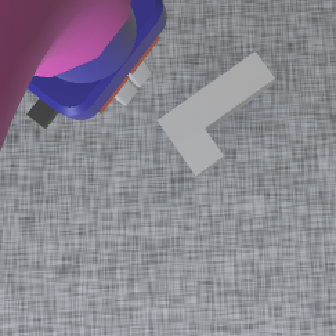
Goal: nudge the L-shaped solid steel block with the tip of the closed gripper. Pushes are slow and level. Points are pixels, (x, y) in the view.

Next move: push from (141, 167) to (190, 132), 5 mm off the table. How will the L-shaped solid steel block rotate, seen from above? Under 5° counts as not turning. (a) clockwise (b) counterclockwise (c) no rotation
c
